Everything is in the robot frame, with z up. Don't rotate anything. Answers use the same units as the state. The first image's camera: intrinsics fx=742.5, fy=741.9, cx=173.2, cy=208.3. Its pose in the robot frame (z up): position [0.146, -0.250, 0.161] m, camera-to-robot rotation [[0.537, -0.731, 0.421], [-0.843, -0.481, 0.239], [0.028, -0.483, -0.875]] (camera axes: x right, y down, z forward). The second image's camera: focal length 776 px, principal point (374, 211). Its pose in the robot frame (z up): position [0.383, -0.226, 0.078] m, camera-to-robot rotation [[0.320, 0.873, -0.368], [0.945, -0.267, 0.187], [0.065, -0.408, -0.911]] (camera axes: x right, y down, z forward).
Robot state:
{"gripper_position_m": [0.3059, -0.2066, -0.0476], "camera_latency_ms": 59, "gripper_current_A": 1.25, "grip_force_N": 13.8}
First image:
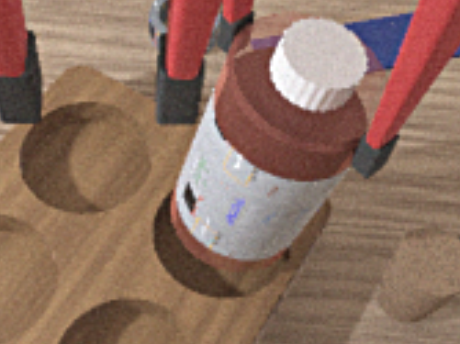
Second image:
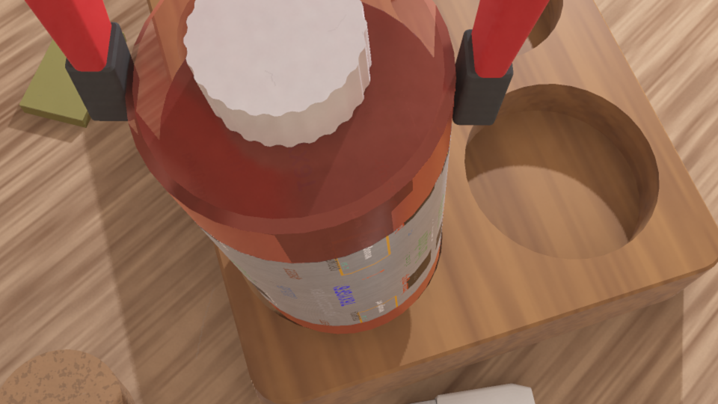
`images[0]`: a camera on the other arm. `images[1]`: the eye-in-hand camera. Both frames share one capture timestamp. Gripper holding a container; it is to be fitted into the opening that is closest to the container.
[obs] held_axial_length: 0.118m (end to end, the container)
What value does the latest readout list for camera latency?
59 ms
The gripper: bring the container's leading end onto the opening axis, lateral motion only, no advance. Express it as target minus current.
[-0.0061, 0.0005, 0.0000]
